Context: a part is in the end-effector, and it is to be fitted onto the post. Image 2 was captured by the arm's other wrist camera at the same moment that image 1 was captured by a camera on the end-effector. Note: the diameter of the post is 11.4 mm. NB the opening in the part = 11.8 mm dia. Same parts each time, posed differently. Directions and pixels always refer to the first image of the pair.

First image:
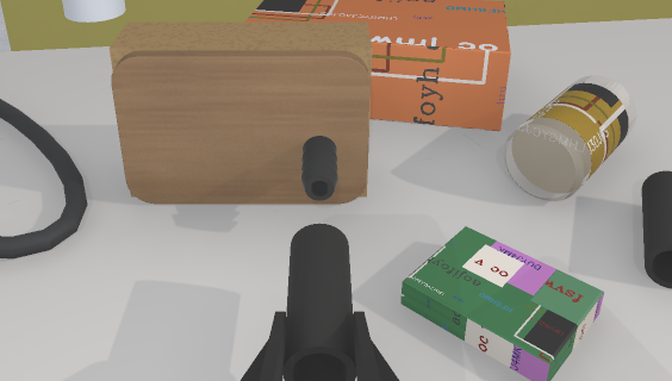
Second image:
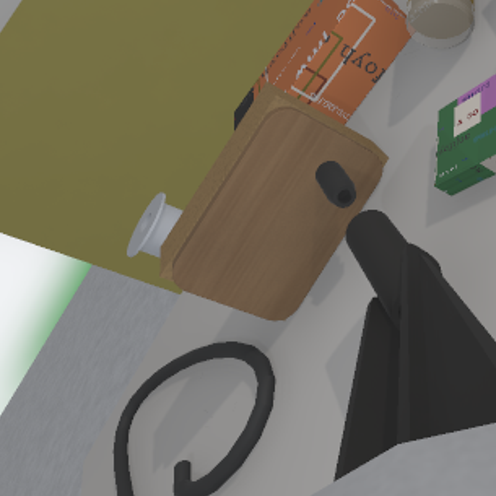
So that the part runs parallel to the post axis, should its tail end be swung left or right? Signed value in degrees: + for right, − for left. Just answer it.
0

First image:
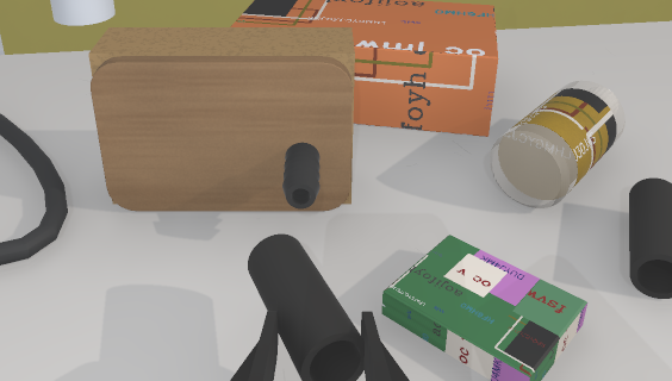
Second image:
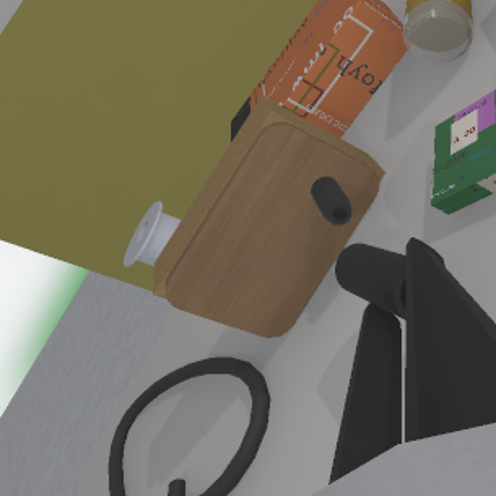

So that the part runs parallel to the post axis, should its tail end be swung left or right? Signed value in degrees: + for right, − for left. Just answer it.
-21

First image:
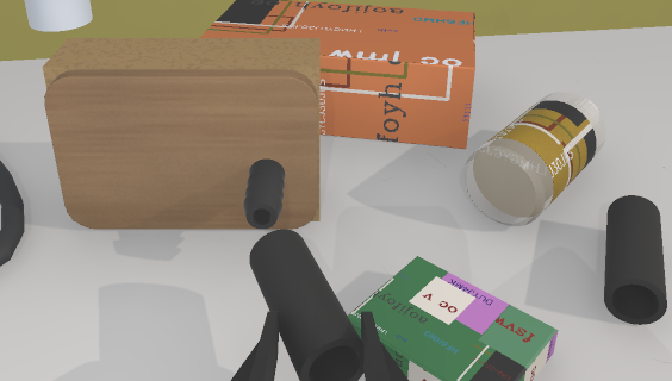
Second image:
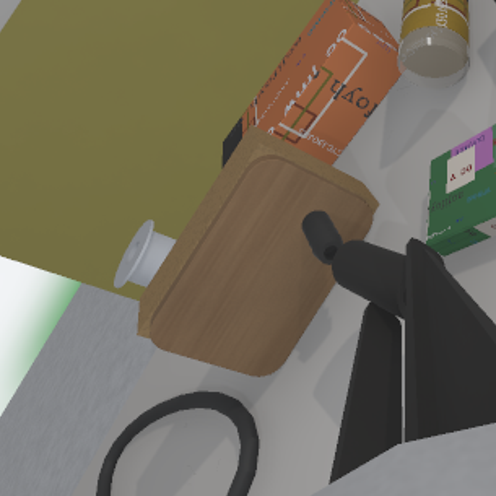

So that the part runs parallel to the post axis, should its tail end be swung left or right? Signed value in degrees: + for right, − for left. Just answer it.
-20

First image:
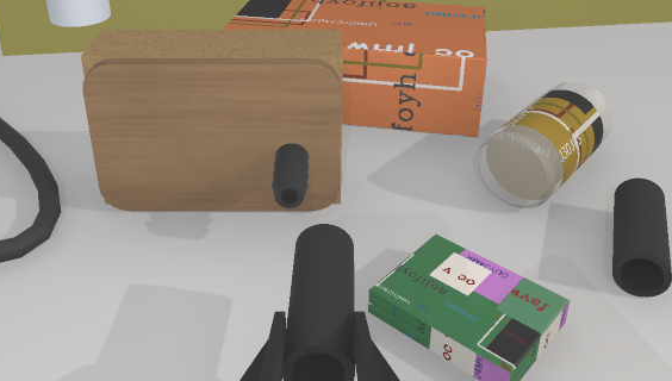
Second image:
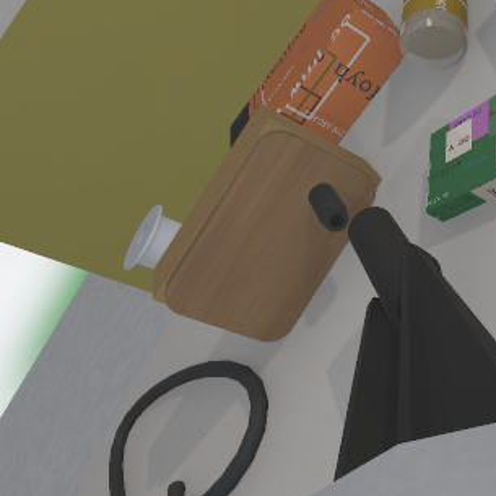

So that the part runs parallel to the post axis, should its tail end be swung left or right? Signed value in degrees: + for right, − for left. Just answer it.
2
